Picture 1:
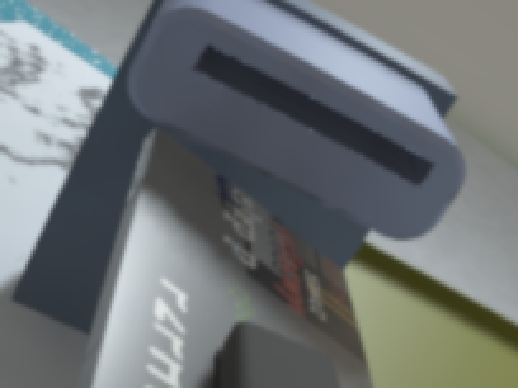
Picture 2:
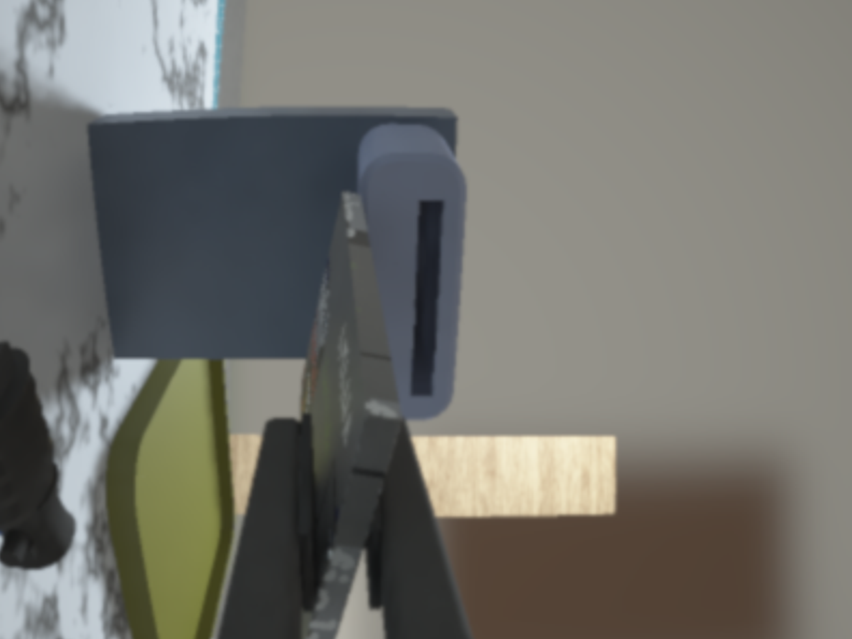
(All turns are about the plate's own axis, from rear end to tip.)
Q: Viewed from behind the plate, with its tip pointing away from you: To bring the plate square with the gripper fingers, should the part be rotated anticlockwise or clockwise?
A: Anticlockwise
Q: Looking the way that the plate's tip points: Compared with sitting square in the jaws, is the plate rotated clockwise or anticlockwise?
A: Clockwise
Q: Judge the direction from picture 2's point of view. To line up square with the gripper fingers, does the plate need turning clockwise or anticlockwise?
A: Anticlockwise
